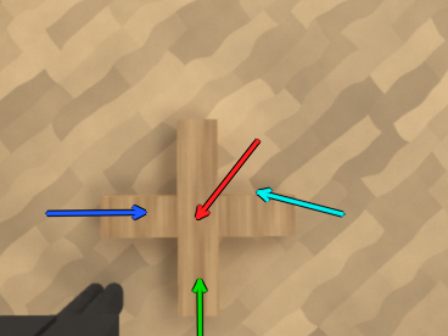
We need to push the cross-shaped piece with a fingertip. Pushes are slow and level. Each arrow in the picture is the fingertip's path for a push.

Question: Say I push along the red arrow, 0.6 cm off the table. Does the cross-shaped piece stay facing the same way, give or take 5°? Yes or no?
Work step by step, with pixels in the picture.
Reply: The push goes from (257, 141) to (197, 217).
In the picture, it goes mostly down.
The center of mass is at (198, 215).
The push's line passes through the center of mass.
Pushing down, through the center of mass, slides it with almost no turn.
Answer: Yes
